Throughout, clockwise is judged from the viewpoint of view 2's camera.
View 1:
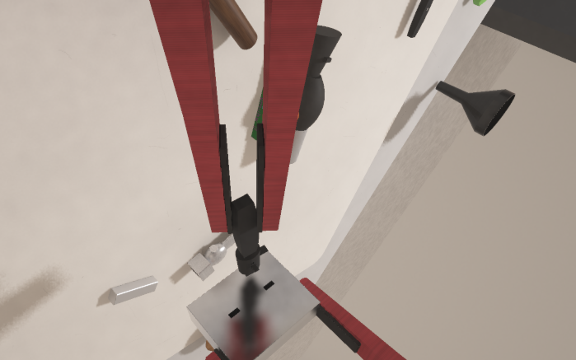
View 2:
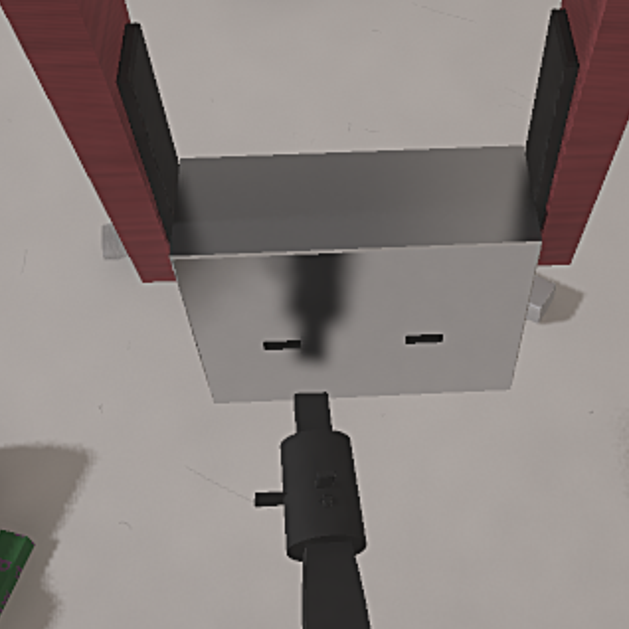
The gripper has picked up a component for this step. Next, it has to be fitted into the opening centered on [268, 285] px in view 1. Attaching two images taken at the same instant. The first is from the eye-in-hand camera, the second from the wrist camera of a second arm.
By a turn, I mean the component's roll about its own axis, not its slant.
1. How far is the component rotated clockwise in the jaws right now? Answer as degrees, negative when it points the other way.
-29
